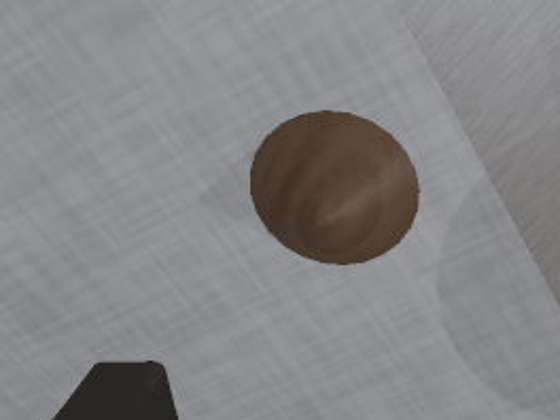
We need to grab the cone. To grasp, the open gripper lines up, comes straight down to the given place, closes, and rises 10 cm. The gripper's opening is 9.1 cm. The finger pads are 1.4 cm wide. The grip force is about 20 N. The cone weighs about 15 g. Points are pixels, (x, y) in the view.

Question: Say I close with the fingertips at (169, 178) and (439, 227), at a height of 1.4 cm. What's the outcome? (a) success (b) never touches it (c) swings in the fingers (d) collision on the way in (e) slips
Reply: e
